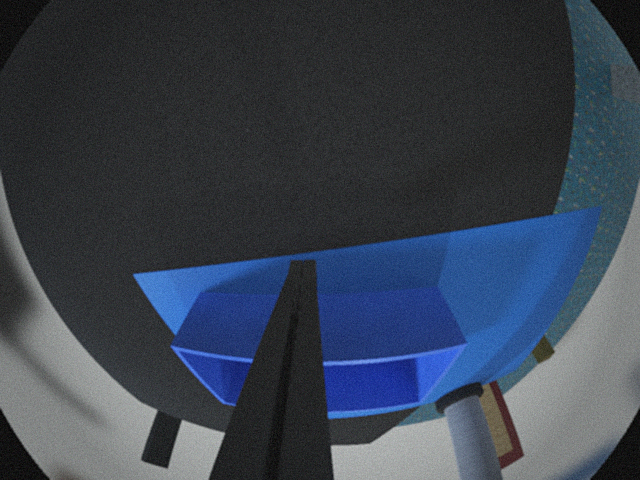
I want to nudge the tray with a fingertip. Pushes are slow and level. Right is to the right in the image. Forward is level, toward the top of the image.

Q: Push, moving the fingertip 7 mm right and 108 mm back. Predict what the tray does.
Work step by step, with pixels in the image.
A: The push goes from (304, 273) to (319, 380).
In the image, it goes mostly down.
The center of mass is at (318, 355). Projected to the push's height, it's at (318, 370).
The push's line passes through the center of mass.
Pushing down, through the center of mass, slides it with almost no turn.
Answer: It slides along with almost no turn.
